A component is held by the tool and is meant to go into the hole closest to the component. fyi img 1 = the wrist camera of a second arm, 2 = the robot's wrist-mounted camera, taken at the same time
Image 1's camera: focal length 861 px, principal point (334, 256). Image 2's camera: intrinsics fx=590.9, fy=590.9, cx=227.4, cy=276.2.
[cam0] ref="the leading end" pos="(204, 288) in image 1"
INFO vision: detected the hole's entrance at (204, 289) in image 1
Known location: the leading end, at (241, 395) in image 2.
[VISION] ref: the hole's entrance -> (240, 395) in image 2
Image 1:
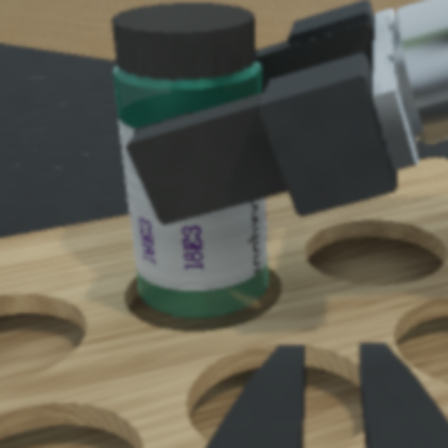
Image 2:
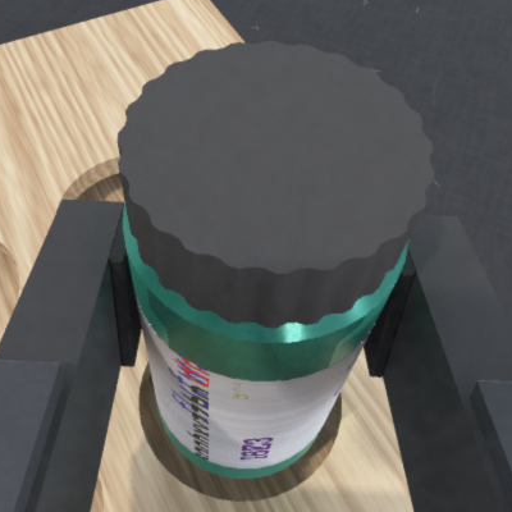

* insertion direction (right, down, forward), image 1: [0.00, 0.88, 0.47]
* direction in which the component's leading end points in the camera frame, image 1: [0.00, 0.89, 0.46]
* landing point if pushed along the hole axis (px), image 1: (204, 289)
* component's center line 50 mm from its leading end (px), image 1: (193, 135)
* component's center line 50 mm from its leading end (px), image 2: (256, 286)
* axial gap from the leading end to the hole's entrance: 0 mm
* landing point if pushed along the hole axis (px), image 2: (241, 396)
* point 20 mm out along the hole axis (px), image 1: (199, 231)
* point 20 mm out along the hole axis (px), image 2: (244, 360)
